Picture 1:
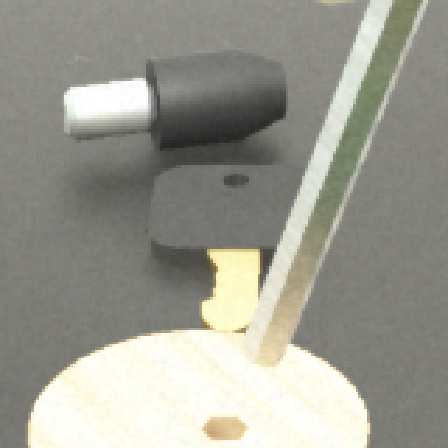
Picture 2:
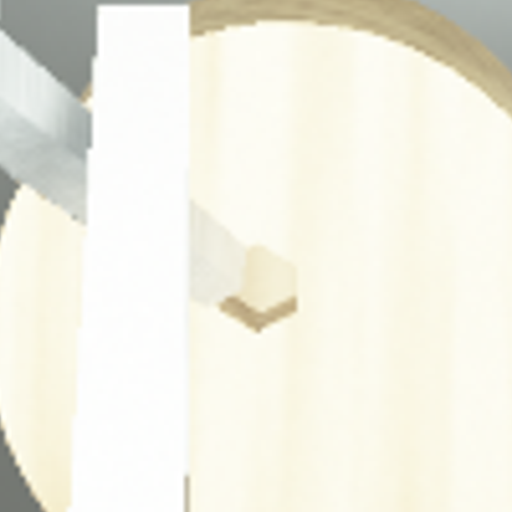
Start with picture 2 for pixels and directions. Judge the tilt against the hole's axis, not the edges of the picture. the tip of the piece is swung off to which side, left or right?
right
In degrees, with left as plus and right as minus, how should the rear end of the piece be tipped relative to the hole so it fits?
-5°
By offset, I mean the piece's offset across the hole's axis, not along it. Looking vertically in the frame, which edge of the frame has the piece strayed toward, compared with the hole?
The top edge
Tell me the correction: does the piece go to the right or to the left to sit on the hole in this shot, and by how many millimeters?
To the right, 2 millimeters
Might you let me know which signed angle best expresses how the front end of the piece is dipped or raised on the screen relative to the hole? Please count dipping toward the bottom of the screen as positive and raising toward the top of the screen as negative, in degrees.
+17°
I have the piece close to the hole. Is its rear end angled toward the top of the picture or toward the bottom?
Top
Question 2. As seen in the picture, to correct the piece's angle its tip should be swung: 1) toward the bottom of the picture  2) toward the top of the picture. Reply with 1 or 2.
2
